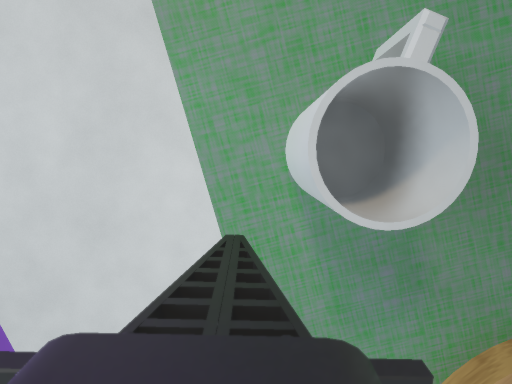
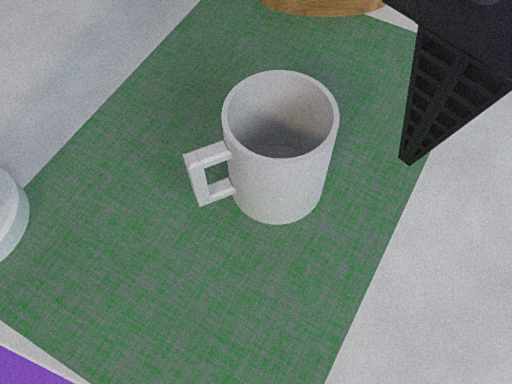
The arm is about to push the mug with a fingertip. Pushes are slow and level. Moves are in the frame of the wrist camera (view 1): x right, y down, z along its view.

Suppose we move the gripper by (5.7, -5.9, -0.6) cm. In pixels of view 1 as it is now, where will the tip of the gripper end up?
(342, 134)

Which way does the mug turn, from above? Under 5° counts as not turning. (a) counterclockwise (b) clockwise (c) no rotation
b
